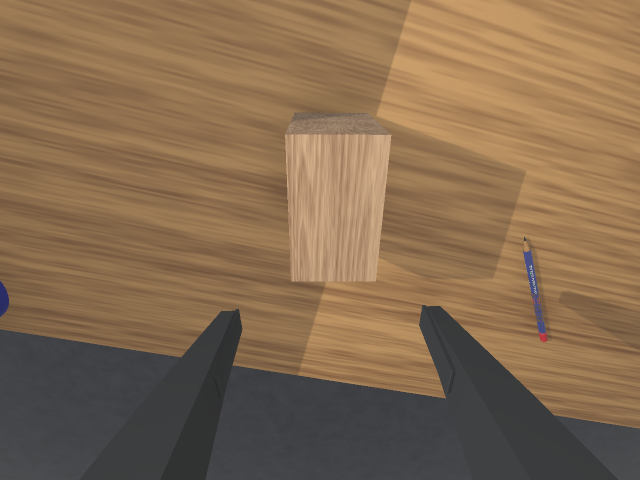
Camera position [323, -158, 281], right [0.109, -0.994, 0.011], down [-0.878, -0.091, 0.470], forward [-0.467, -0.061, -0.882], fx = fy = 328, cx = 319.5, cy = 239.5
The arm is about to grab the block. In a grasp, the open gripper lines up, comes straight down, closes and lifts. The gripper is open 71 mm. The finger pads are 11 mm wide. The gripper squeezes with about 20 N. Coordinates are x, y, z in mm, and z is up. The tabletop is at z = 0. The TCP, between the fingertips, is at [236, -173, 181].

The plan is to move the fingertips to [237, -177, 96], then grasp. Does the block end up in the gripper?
No.
